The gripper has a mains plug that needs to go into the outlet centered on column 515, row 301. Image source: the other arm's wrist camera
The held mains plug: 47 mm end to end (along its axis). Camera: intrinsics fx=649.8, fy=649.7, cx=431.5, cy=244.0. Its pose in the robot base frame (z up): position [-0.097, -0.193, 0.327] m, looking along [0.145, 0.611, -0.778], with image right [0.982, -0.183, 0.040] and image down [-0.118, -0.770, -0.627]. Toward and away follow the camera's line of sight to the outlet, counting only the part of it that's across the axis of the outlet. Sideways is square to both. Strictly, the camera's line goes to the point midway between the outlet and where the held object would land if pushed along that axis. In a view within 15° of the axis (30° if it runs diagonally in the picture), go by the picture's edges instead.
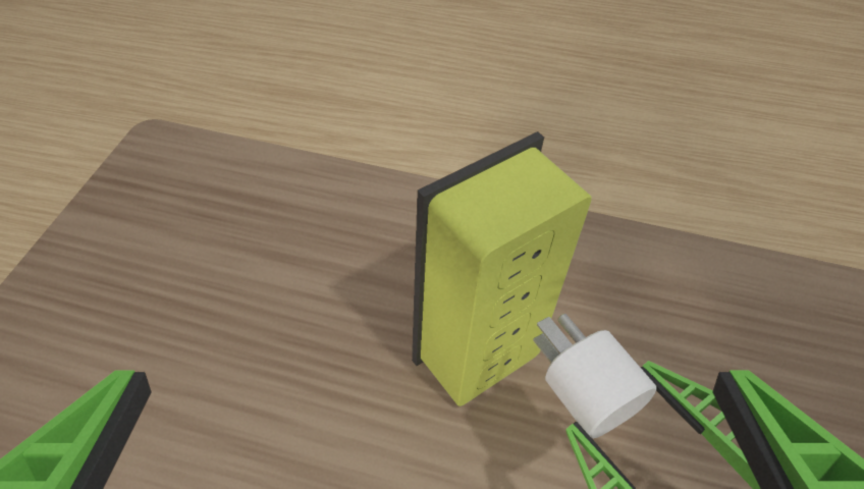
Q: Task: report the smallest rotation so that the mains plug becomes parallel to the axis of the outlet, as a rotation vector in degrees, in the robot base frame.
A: [0, 0, 5]
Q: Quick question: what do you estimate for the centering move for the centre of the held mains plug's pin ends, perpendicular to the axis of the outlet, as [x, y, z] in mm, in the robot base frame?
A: [0.6, 0.3, -10.9]
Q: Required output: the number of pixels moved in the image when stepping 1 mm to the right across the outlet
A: 2.2
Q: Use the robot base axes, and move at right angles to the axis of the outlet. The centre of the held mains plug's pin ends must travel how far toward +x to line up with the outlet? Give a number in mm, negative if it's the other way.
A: +0.6
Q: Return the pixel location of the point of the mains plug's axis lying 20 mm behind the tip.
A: [579, 359]
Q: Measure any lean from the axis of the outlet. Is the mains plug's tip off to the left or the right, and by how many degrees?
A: The right, 4°
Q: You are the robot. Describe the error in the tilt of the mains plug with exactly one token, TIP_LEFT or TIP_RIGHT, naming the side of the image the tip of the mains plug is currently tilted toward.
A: TIP_RIGHT
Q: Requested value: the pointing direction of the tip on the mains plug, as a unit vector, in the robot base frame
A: [-0.34, 0.94, -0.01]
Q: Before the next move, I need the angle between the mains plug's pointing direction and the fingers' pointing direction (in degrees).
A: 5
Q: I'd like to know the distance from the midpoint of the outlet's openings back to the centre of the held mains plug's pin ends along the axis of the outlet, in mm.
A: 21.1
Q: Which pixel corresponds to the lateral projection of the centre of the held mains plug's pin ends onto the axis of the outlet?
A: [546, 335]
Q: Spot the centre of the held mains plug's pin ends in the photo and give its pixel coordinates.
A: [550, 322]
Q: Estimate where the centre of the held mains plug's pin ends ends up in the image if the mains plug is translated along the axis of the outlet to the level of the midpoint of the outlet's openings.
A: [518, 288]
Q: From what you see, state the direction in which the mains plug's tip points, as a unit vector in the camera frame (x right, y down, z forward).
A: [-0.50, -0.68, 0.53]
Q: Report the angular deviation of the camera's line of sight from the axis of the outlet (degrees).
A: 69
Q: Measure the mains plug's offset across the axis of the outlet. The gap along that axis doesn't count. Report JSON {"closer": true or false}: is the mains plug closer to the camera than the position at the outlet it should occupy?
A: {"closer": true}
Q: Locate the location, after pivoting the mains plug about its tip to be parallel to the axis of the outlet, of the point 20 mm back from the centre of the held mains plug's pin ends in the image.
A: [583, 357]
